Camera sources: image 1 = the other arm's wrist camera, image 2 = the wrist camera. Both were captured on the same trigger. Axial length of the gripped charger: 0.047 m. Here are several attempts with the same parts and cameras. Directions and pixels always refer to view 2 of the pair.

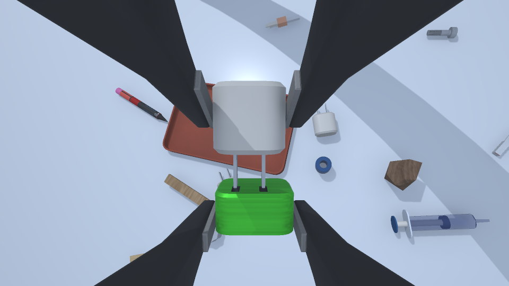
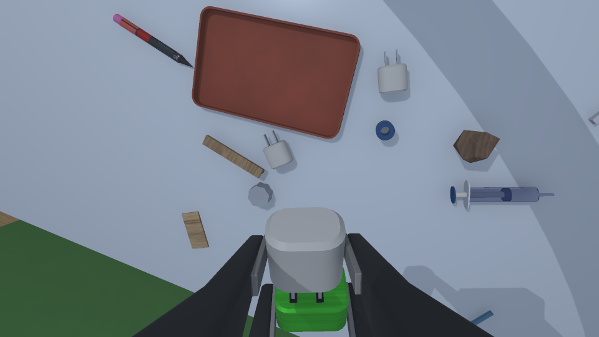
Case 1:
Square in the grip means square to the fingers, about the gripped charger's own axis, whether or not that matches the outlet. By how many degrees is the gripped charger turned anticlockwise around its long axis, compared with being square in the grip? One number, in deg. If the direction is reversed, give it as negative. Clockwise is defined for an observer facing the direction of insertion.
0.0
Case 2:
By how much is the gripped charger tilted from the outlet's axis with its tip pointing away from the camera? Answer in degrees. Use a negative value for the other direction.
0.0
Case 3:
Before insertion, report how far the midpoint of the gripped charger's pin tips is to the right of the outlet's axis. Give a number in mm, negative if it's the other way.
0.0
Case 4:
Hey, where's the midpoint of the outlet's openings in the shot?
(306, 294)
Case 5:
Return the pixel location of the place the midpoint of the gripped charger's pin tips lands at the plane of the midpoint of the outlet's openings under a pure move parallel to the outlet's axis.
(306, 294)

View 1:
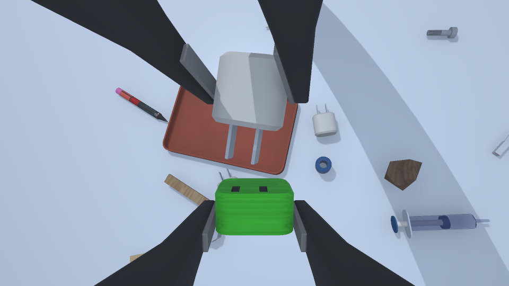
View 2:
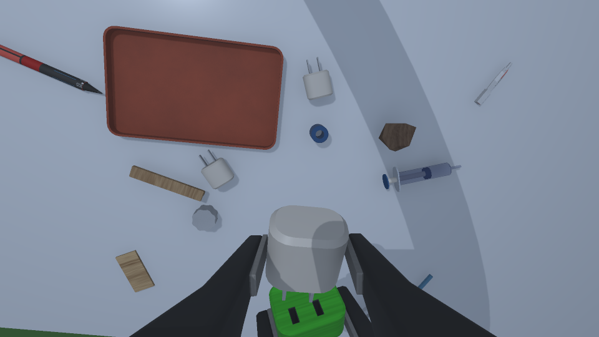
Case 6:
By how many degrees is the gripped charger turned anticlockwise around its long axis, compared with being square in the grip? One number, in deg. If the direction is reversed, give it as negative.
0.2
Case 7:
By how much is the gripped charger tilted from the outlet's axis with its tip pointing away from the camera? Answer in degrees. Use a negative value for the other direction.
-3.2
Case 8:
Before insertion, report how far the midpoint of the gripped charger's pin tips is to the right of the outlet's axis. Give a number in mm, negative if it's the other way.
-4.0
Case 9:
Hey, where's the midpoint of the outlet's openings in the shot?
(305, 311)
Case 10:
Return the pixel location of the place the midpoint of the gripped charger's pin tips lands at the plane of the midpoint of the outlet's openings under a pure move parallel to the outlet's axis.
(297, 310)

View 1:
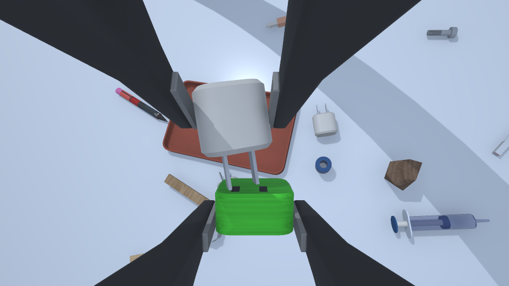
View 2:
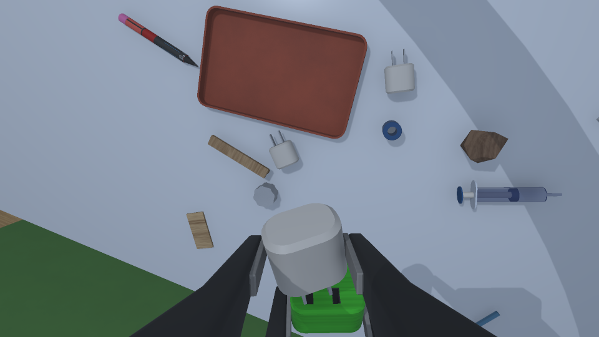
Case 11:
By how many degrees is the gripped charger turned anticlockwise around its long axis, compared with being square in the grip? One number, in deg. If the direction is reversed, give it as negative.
15.2
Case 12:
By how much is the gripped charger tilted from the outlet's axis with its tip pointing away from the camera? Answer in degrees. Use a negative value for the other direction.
-1.6
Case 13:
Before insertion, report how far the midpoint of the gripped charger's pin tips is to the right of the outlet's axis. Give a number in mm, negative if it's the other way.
-2.9
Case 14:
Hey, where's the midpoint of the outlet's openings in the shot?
(322, 295)
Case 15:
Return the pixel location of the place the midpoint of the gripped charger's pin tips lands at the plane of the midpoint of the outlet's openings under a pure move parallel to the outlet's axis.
(316, 296)

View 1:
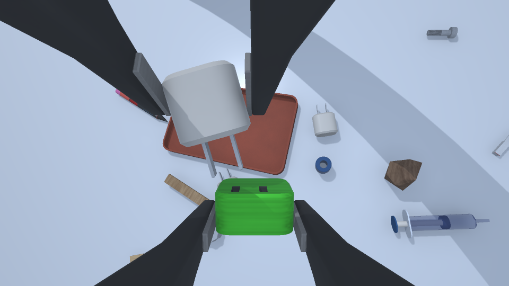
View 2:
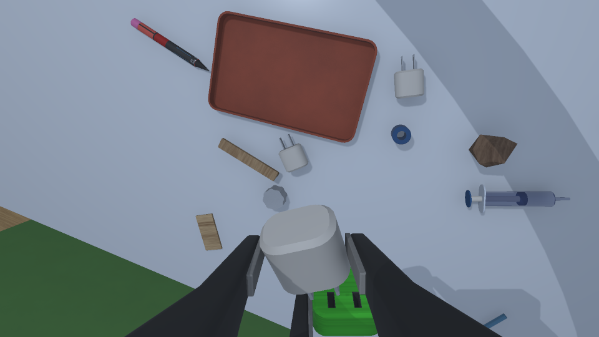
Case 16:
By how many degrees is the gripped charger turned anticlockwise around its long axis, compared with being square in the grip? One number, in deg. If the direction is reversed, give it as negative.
-0.1
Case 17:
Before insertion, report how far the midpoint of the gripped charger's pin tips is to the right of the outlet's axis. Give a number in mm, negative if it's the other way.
-9.4
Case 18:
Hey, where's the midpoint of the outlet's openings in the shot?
(344, 299)
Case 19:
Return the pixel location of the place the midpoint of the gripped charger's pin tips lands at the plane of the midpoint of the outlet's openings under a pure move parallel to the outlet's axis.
(324, 301)

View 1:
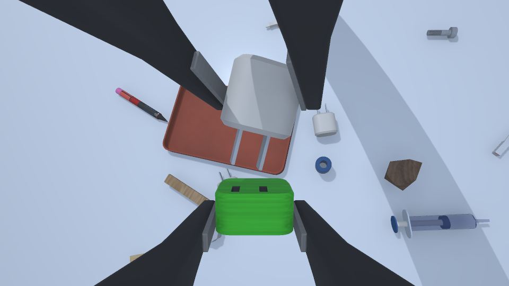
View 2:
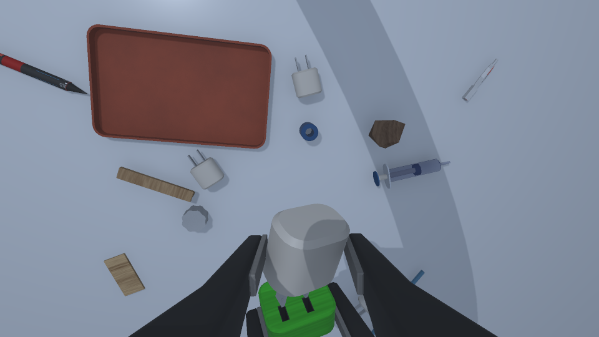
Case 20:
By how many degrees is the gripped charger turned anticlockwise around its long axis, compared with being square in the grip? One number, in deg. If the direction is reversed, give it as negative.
31.3
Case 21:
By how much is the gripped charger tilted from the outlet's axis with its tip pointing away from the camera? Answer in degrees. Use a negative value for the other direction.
-4.8
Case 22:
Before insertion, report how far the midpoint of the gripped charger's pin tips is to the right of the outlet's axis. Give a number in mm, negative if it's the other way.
-1.7
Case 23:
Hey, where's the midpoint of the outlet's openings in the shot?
(295, 308)
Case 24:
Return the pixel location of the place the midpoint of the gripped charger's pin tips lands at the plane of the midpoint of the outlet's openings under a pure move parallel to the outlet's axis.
(292, 309)
